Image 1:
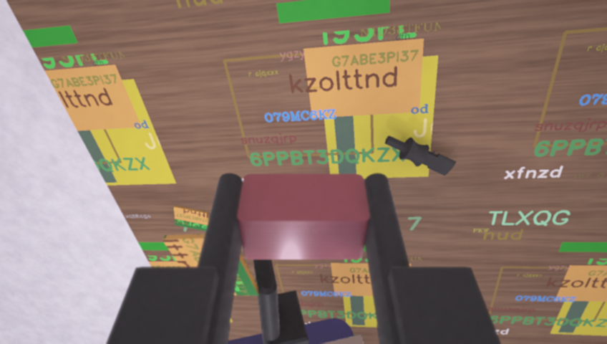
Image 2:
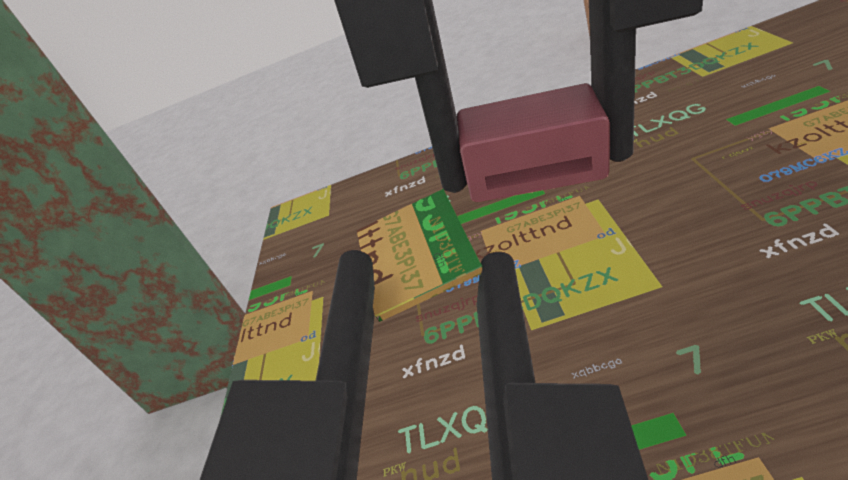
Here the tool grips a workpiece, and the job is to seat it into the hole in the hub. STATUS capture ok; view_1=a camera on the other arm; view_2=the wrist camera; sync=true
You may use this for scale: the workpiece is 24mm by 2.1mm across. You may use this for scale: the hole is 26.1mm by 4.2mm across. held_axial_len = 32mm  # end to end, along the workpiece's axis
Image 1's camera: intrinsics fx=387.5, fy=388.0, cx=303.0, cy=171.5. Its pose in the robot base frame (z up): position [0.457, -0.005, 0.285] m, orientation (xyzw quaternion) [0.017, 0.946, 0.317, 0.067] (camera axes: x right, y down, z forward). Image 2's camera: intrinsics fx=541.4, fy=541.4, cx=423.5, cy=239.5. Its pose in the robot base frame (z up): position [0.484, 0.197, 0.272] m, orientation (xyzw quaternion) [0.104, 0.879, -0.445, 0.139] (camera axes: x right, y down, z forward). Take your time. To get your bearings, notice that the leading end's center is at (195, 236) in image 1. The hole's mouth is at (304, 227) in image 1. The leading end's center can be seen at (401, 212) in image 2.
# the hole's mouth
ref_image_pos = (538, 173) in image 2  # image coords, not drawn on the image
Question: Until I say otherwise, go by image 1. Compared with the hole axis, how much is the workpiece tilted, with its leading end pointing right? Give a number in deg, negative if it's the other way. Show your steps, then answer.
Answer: Leading end at (195, 236)
10 mm back along its center line: (207, 255)
If it were straight, that would be at (201, 254)
The difference has a component of 6.4 px right
At about 3.05 px/mm, that's 6.4 / 3.05 = 2.1 mm
Its back end leans asin(2.1 / 10) = 12° that way, so its leading end points left
Answer: -12
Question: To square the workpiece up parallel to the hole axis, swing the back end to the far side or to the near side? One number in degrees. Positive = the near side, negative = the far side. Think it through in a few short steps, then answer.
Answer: Leading end at (195, 236)
10 mm back along its center line: (207, 255)
If it were straight, that would be at (201, 254)
The difference has a component of 2.7 px to the near side
At about 2.4 px/mm, that's 2.7 / 2.4 = 1.1 mm
Its back end leans asin(1.1 / 10) = 6° that way, so its leading end points to the far side
Answer: -6
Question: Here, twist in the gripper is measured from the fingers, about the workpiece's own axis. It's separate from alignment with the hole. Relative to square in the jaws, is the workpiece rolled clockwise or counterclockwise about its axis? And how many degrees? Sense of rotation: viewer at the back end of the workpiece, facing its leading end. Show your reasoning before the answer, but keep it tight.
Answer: Across its leading end, its midline runs from (163, 237) to (229, 234)
Square in the fingers, that would run from (159, 248) to (231, 223)
So it's rolled about 23° counterclockwise
Answer: counterclockwise, 23 deg
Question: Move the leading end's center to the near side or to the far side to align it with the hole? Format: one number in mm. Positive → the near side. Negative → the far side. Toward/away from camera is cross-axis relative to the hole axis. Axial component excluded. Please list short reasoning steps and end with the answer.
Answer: Image 1: leading end at (195, 236), hole at (304, 227)
Image 2: leading end at (401, 212), hole at (538, 173)
Let g be the gap along the axis, d the offset away from image 1's camera, and s the offset to the right in image 1
s ≈ -34.0 mm
In image 1 it looks 2.9 mm out along the axis: 0.64 g - 0.75 d - 0.17 s = 2.9
In image 2 it looks -0.5 mm out along the axis: 0.6 g + 0.75 d + 0.28 s = -0.5
Solving: g = 5.0 mm, d = 8.1 mm
Answer: 8.1
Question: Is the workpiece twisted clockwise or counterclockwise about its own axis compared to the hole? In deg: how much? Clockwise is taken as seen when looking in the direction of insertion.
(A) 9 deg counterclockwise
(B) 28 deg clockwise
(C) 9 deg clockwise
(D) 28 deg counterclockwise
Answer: A
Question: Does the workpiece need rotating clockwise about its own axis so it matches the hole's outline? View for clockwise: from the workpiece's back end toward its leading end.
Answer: yes
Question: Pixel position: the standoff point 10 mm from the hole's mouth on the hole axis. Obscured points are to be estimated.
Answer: (304, 246)
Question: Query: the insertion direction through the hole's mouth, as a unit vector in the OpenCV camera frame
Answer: [0.00, -0.74, -0.67]
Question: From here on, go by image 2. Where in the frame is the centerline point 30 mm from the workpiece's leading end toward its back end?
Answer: (427, 288)
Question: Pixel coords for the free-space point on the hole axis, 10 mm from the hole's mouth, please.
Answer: (545, 198)
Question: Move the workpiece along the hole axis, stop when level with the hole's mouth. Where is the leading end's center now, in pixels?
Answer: (401, 200)
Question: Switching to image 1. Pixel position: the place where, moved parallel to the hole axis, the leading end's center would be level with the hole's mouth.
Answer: (192, 226)
